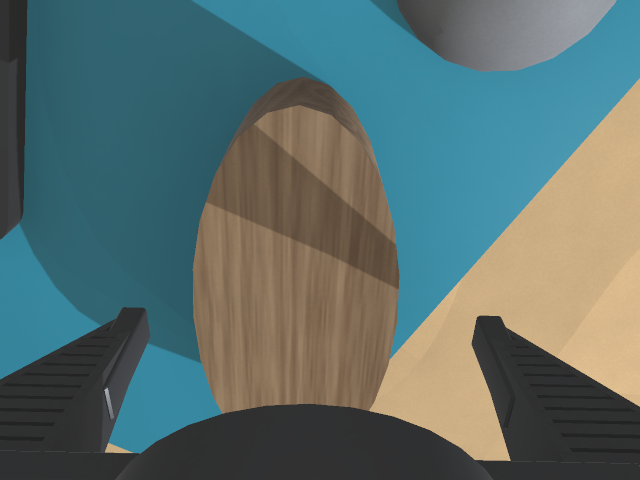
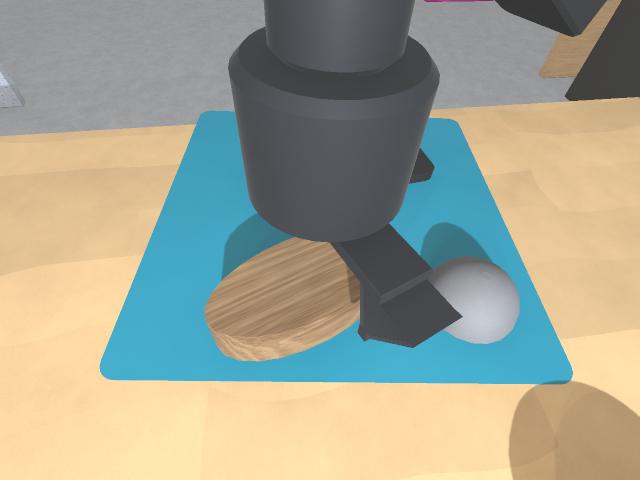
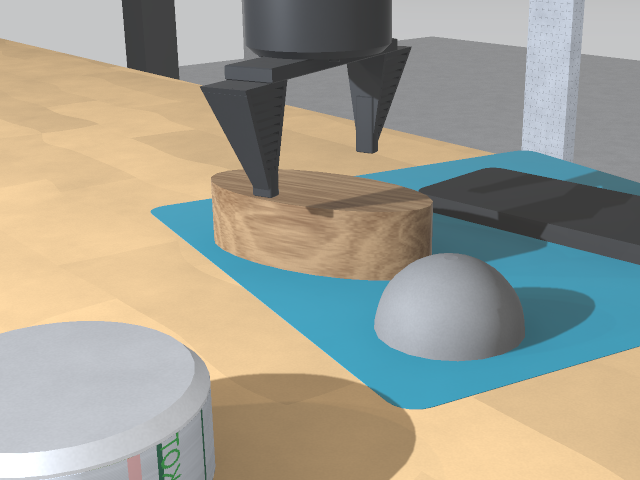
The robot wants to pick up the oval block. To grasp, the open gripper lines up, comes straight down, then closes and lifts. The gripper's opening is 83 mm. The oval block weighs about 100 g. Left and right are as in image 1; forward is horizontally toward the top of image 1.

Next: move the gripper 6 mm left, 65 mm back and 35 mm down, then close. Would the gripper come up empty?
Yes

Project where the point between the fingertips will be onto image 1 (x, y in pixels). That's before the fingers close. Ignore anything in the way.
(298, 411)
